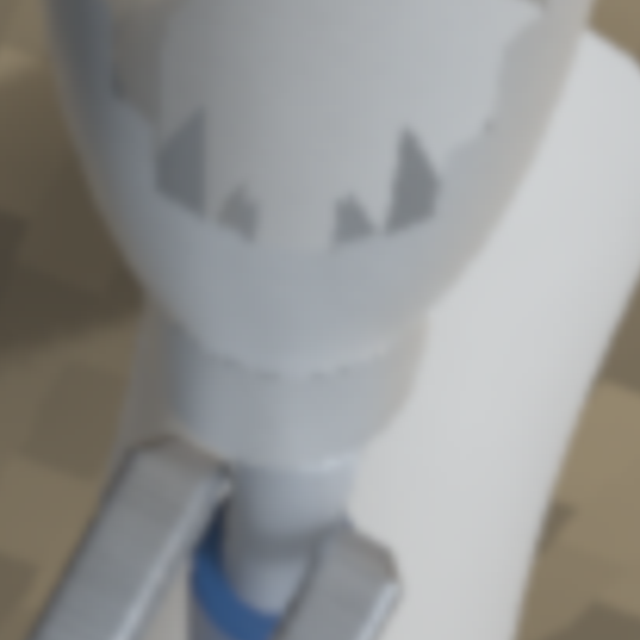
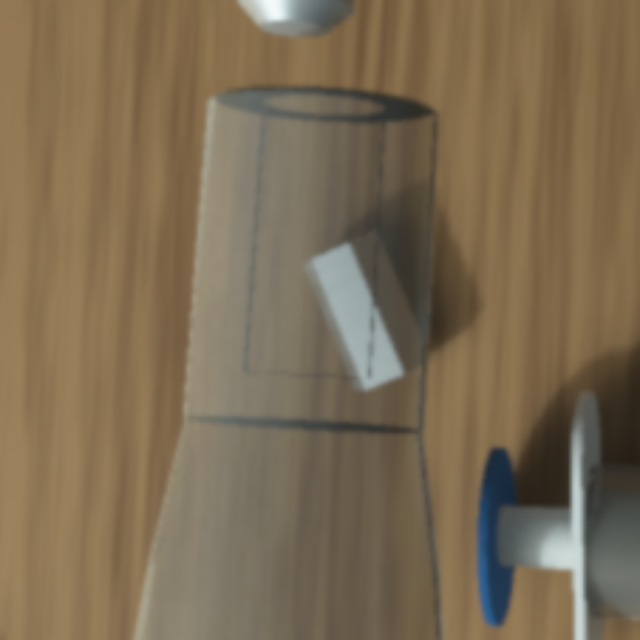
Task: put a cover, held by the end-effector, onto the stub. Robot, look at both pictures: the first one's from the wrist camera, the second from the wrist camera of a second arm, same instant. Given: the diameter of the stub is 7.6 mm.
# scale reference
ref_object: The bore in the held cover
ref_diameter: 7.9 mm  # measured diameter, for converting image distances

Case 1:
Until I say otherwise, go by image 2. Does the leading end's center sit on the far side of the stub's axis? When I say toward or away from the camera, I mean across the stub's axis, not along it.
Yes

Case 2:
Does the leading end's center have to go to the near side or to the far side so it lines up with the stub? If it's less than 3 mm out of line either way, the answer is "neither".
neither

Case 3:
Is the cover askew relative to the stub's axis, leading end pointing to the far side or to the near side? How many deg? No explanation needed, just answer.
2° to the near side

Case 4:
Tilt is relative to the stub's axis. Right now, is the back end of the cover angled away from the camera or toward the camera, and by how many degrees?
Away from the camera, 2 degrees

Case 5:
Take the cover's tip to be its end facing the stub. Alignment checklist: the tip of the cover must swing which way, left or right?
right

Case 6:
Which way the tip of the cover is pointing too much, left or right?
It points too much to the left.

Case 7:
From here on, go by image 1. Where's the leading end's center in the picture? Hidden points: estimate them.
(286, 335)

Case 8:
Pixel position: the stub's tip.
(307, 398)

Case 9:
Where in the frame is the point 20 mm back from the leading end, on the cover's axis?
(294, 227)

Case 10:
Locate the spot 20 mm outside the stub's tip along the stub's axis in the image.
(322, 317)

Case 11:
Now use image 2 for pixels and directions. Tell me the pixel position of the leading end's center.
(324, 105)

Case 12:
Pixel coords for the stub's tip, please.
(293, 28)

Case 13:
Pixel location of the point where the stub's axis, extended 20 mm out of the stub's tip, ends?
(261, 345)

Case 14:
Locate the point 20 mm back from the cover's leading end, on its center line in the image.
(304, 424)

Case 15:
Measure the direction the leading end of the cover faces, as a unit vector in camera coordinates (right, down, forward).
[0.06, -0.98, 0.21]

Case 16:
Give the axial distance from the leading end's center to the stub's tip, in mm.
4.5

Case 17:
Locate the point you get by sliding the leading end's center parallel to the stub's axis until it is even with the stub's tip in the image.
(330, 37)

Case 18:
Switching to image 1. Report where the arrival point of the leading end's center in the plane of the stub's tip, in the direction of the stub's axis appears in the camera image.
(283, 353)

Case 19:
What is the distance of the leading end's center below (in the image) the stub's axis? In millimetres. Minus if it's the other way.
-2.5

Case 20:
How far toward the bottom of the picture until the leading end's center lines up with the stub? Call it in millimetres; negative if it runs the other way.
2.5
